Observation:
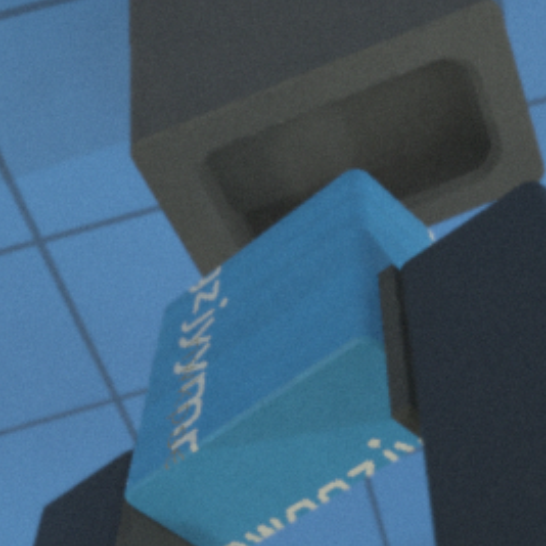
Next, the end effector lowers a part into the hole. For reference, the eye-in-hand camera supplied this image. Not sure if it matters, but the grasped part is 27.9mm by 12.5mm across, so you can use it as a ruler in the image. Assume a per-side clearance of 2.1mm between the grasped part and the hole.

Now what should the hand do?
Swing the part's tail end 10.1° right and 3.7° away from the camera, pivoting on its leading end. Twist it 23.1° clockwise, as seen from its tail end. Shift the part 8.9 mm right and 2.0 mm toward the camera. Then guide it straight in.
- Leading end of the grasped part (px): (295, 274)
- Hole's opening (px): (350, 166)
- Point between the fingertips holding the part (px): (291, 378)
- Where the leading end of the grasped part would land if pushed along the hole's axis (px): (278, 201)
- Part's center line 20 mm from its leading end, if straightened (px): (333, 441)
